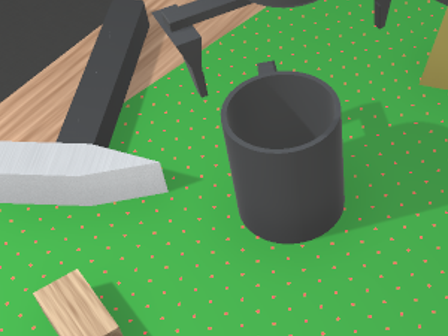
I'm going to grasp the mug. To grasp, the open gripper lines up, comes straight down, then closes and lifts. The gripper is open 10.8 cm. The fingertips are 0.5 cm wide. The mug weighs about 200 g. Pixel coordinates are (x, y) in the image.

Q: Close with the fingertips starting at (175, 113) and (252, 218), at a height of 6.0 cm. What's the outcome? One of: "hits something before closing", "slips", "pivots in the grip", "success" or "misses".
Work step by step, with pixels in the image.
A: Way in: clear.
Between the pads: nothing. They close 0.8 cm to the side of it.
Answer: misses
